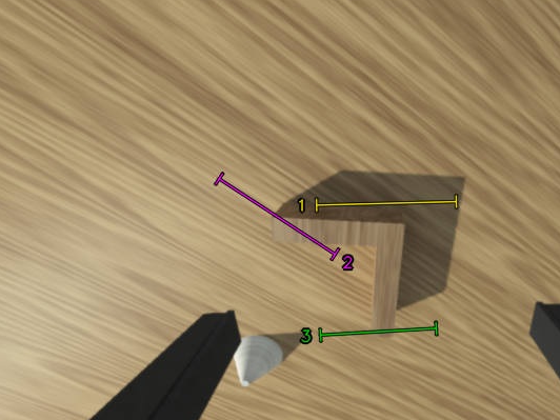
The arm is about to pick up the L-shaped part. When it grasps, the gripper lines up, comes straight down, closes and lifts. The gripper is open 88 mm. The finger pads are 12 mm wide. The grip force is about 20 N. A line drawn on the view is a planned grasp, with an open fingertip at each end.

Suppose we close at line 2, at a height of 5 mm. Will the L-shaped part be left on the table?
Yes
